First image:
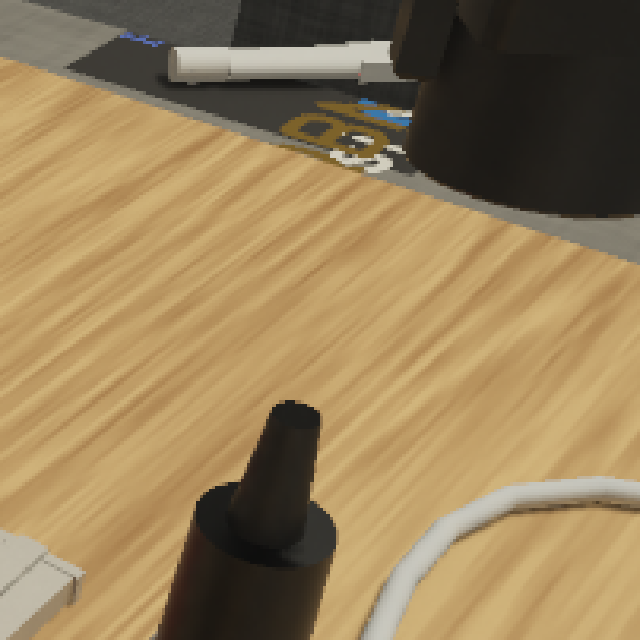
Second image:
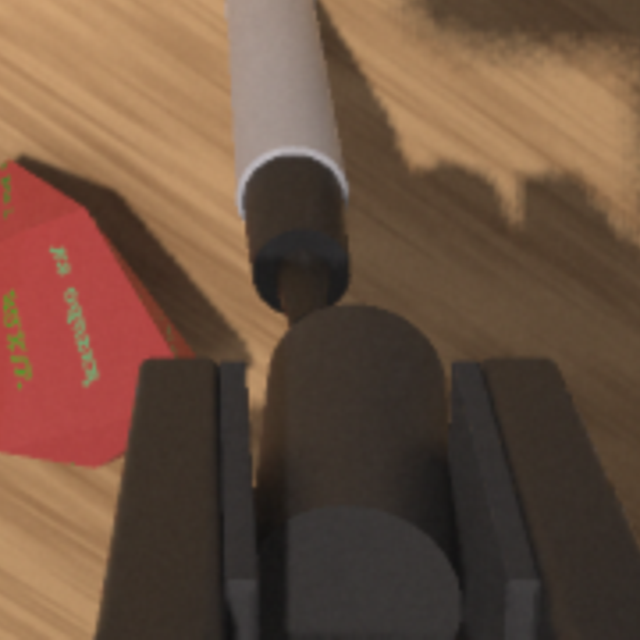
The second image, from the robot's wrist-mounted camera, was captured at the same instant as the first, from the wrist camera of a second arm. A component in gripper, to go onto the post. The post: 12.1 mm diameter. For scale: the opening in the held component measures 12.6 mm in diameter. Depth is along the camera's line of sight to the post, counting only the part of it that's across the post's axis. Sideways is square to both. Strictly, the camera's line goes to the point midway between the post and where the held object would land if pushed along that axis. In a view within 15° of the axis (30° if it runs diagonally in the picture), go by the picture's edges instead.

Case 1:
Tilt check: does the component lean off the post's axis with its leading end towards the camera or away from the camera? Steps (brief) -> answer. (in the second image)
If it were straight, the component would be seen about 35° from end-on
It's seen about 32° from end-on
Its tail end leans 35 - 32 = 3° towards the camera, so its leading end points away from the camera
Final answer: away

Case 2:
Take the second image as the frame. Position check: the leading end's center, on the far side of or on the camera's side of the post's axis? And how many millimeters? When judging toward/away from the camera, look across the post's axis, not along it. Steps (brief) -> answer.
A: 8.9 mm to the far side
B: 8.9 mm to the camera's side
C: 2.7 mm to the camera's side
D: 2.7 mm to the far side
The second image: leading end at [356, 382], post at [307, 330]
The first image: leading end at [531, 172], post at [296, 414]
Let g be the gap along the axis, d the offset away from the second image's camera, and s the offset to the right in the second image
s ≈ 3.9 mm
In the second image it looks 4.8 mm out along the axis: 0.55 g + 0.84 d - 0.02 s = 4.8
In the first image it looks 18.9 mm out along the axis: 0.83 g - 0.25 d - 0.5 s = 18.9
Solving: g = 22.4 mm, d = -8.9 mm
Final answer: B

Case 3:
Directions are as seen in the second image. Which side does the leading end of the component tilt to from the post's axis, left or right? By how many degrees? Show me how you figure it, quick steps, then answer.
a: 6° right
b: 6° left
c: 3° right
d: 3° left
Leading end at [356, 382]
20 mm back along its center line: [353, 528]
If it were straight, that would be at [380, 537]
The difference has a component of 26.0 px left
At about 12.92 px/mm, that's 26.0 / 12.92 = 2.0 mm
Its tail end leans asin(2.0 / 20) = 6° that way, so its leading end points right
Final answer: a

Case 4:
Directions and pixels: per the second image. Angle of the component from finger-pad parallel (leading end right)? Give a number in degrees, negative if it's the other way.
6
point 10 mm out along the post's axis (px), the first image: [329, 303]
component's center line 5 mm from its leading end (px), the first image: [557, 99]
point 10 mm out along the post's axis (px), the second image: [314, 388]
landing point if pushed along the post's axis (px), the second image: [335, 250]
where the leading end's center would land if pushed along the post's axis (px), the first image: [434, 444]
